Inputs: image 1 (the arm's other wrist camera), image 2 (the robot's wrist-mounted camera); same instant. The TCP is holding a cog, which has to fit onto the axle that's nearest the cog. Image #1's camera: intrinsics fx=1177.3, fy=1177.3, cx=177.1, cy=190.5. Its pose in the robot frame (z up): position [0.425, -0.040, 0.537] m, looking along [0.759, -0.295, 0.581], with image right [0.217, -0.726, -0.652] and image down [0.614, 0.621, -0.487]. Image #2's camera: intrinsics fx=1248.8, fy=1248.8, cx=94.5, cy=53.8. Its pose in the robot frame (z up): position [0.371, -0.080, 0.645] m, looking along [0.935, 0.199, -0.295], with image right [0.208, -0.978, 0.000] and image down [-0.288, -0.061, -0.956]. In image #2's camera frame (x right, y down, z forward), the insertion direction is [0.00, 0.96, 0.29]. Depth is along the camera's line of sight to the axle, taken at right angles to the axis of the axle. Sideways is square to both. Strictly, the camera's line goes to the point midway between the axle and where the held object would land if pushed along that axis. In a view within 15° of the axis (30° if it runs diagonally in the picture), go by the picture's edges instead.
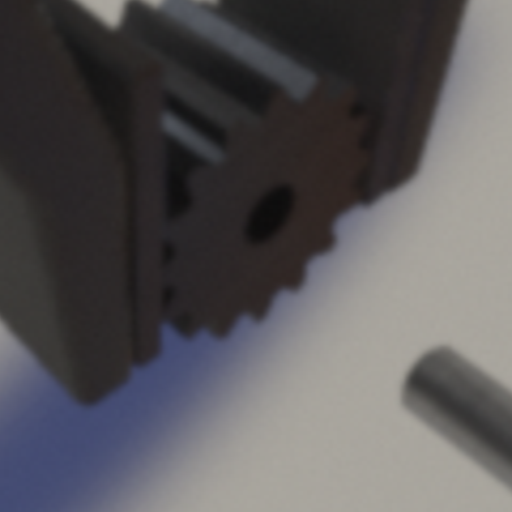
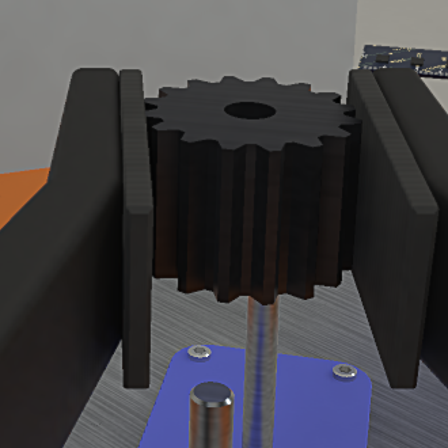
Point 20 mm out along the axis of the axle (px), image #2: (217, 231)
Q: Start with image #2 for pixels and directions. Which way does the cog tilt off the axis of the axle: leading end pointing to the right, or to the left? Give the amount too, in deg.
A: 0°
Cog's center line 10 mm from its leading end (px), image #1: (184, 153)
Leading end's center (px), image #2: (244, 253)
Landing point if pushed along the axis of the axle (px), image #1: (451, 344)
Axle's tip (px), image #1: (421, 373)
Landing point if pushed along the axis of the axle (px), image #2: (238, 394)
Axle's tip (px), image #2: (212, 391)
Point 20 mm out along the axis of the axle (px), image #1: (219, 222)
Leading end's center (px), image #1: (270, 214)
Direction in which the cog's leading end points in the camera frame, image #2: [0.00, 0.96, 0.29]
